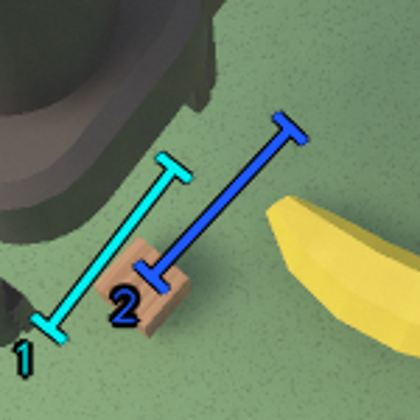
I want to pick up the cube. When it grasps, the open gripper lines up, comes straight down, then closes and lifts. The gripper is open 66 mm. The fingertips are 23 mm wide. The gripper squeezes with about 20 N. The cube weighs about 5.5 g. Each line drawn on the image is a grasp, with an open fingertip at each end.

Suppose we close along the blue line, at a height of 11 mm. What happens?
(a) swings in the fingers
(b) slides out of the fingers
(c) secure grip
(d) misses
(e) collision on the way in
e
